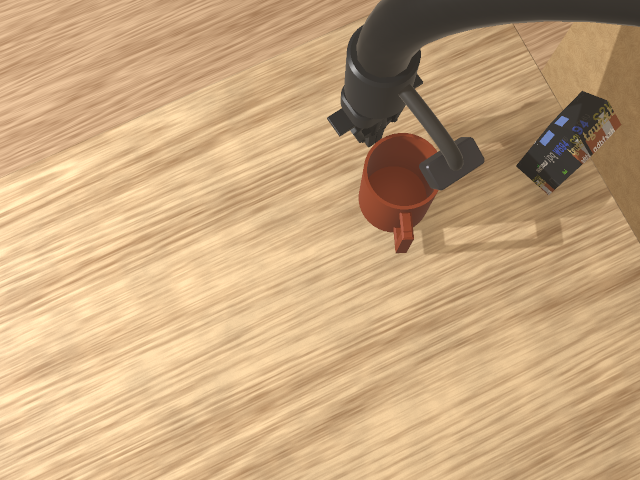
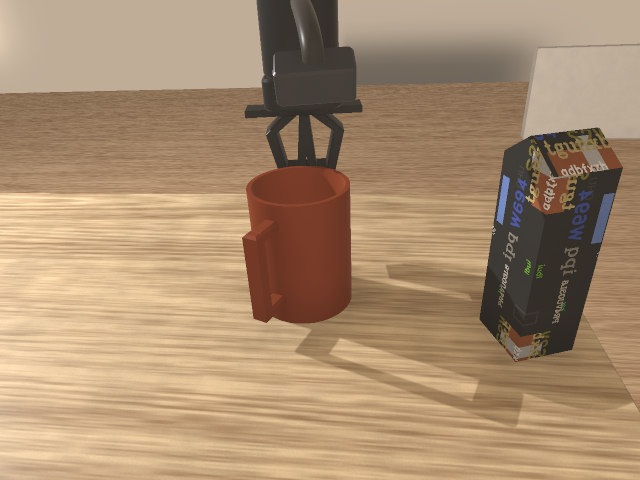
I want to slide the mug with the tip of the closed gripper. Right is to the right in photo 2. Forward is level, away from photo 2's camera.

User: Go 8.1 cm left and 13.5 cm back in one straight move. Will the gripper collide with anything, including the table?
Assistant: Yes.
